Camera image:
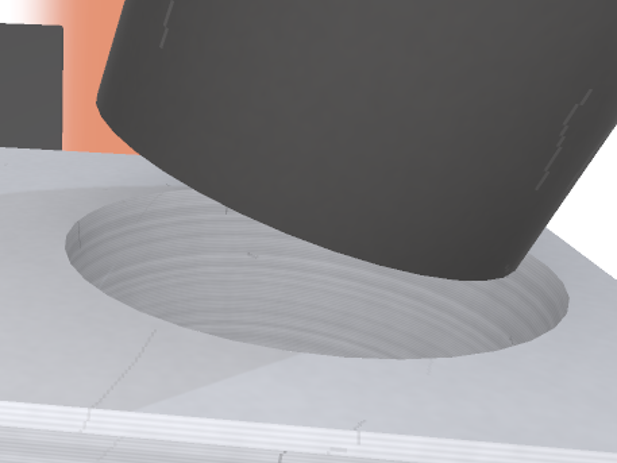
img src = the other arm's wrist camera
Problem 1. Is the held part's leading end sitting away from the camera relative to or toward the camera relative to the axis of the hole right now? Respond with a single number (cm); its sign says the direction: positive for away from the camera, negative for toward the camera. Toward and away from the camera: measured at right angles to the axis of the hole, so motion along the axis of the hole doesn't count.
0.6

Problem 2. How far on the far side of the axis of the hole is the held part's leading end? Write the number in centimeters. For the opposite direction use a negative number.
0.6

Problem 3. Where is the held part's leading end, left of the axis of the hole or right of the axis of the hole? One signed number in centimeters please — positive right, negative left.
-0.1

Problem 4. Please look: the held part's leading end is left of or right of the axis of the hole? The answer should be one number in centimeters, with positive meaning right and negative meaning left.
-0.1

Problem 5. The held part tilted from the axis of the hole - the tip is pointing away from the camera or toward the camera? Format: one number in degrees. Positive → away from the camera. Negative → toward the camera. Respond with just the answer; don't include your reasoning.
1

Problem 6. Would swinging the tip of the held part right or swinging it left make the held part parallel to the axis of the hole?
Right

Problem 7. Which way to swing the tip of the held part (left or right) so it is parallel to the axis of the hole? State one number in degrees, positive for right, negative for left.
16
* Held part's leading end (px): (304, 165)
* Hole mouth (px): (301, 250)
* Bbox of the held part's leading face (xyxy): [96, 80, 518, 280]
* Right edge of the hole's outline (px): (562, 282)
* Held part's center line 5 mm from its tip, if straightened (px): (317, 94)
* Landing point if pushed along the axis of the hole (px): (294, 224)
